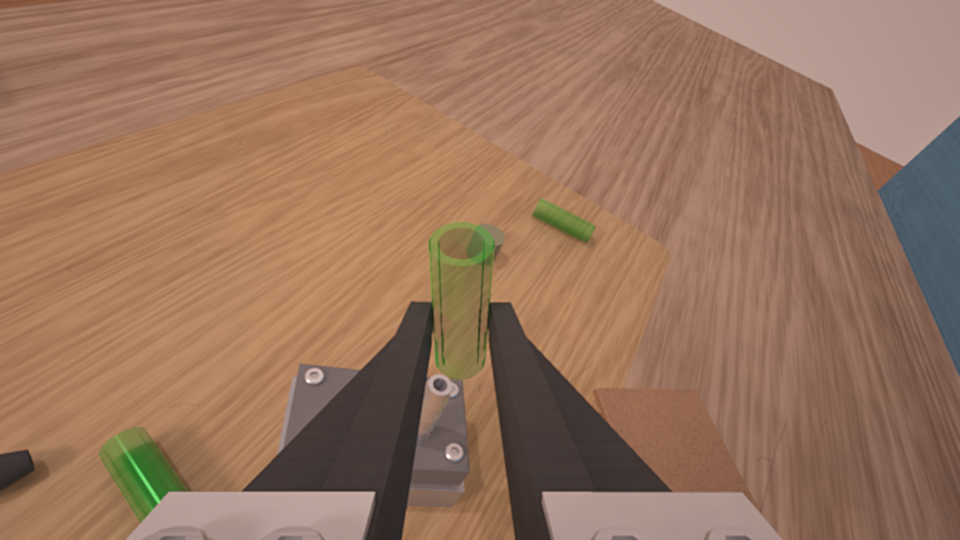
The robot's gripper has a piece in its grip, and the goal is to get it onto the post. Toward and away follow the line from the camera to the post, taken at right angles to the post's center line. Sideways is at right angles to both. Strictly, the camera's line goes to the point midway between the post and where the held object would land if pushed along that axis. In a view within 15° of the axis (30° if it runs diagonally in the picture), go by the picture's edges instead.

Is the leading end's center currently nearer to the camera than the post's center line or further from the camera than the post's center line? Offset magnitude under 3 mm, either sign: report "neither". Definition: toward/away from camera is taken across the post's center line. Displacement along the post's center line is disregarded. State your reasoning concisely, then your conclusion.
Leading end at (460, 358), post at (440, 384)
Gap along the axis ≈ 20.0 mm
Pushed straight on, it lands at (439, 397)
Its miss has a component of 11.5 px nearer to the camera
Scale that way ≈ 2.98 px/mm
Offset = 11.5 / 2.98 = 3.9 mm
=> nearer
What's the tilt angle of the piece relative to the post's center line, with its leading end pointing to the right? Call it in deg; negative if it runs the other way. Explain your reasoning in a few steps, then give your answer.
Leading end at (460, 358)
30 mm back along its center line: (461, 276)
If it were straight, that would be at (501, 280)
The difference has a component of 37.3 px to the left
At about 4.68 px/mm, that's 37.3 / 4.68 = 8.0 mm
Its tail end leans asin(8.0 / 30) = 15° that way, so its leading end points to the right
=> 15
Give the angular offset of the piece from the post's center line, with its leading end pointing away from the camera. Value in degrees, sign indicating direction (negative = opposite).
7
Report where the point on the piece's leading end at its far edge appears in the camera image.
(469, 338)
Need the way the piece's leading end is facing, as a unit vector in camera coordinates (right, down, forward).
[-0.02, 0.71, 0.71]
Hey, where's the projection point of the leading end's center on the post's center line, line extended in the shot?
(460, 345)
